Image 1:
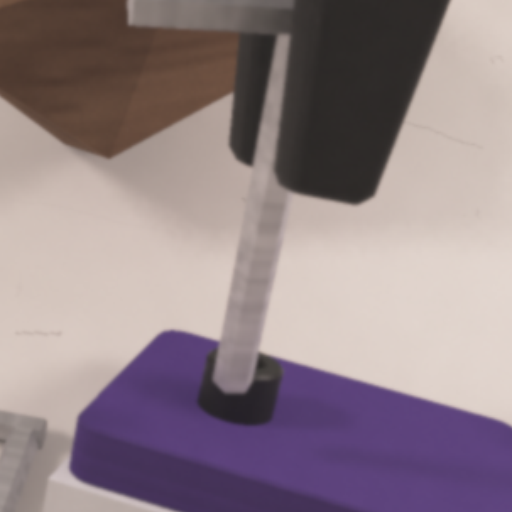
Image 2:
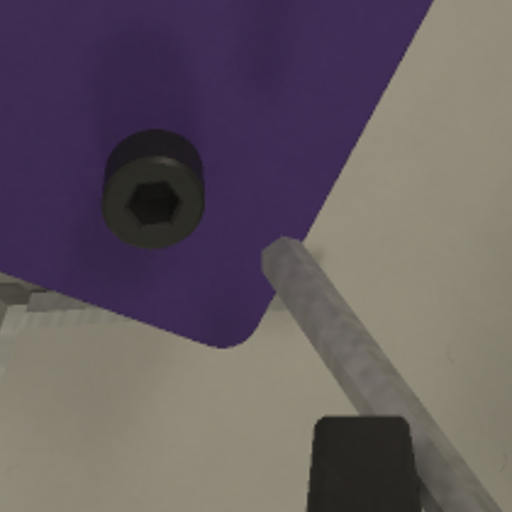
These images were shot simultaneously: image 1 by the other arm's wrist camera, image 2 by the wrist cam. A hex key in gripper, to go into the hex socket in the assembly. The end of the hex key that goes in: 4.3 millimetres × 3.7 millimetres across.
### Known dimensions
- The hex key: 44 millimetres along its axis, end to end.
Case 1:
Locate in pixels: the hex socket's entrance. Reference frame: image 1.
(246, 360)
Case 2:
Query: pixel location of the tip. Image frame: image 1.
(232, 382)
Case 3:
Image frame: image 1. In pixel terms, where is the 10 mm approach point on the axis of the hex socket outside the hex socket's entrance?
(264, 279)
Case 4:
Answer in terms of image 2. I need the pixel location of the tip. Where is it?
(280, 254)
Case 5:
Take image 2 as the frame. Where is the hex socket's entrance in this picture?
(153, 205)
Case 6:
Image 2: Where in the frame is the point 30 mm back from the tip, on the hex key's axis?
(452, 496)
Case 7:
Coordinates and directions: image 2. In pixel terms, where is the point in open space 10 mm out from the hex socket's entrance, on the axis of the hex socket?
(152, 264)
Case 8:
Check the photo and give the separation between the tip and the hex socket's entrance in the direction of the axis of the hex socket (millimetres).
2 mm
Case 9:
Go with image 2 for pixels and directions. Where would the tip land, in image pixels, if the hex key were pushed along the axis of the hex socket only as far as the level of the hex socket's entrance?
(278, 244)
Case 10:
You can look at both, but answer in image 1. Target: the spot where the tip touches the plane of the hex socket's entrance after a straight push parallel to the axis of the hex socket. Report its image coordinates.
(228, 397)
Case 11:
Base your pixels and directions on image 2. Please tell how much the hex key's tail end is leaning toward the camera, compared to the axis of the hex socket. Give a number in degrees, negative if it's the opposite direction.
-8
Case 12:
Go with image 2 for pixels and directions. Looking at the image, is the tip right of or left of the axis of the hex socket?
Right
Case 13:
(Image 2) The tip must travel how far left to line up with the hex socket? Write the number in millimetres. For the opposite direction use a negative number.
+11
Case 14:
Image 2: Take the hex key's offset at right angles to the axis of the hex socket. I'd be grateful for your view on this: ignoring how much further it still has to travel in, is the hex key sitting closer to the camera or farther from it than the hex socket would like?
farther
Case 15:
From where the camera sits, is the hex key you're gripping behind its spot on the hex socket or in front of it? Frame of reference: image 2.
Behind
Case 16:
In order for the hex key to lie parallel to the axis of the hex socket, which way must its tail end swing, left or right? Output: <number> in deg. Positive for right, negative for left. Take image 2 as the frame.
-19
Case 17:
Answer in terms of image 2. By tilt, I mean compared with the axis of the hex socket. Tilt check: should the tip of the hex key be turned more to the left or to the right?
right
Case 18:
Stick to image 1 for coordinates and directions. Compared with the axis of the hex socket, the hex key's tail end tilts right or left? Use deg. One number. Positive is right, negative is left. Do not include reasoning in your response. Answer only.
-1
